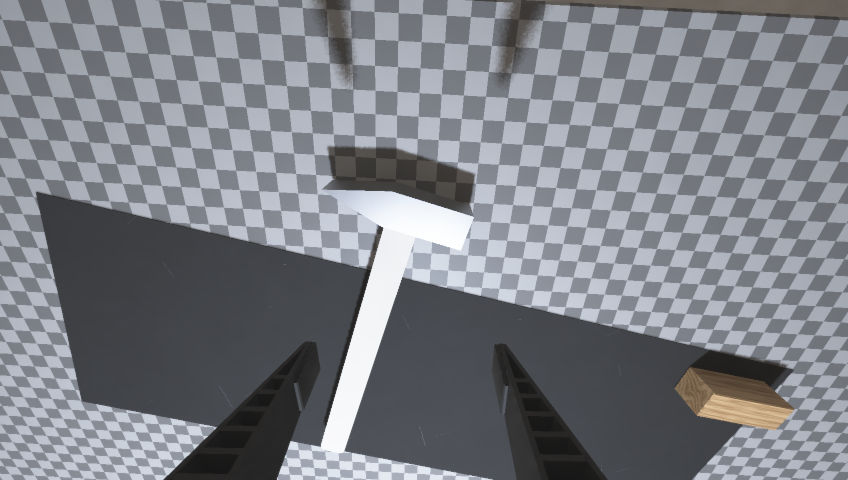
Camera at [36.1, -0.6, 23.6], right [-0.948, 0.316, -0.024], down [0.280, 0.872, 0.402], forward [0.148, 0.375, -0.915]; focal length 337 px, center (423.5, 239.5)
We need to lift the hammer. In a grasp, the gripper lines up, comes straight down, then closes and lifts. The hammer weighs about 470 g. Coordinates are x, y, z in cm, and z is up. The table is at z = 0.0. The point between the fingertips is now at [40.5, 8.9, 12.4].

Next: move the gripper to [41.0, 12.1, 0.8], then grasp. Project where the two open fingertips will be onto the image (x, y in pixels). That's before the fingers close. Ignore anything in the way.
[376, 281] and [472, 282]

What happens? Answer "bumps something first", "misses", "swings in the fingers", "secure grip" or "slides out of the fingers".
bumps something first

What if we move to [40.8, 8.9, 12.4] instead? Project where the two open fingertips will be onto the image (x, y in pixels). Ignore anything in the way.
[311, 358] and [485, 360]

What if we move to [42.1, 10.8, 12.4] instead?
[304, 394] and [467, 396]
